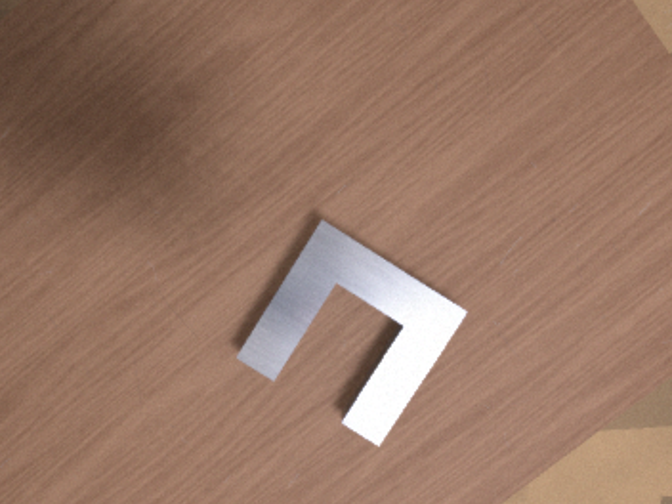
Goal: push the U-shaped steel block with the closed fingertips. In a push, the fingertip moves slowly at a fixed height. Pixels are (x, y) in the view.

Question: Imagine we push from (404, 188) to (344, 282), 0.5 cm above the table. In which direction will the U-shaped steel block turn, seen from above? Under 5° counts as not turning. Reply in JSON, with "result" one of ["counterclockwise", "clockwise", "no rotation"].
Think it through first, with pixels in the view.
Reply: In the view, it goes mostly down.
The center of mass is at (356, 323).
The push's line passes left of the center of mass.
Pushing down, left of the center of mass, turns it counterclockwise.
Answer: {"result": "counterclockwise"}
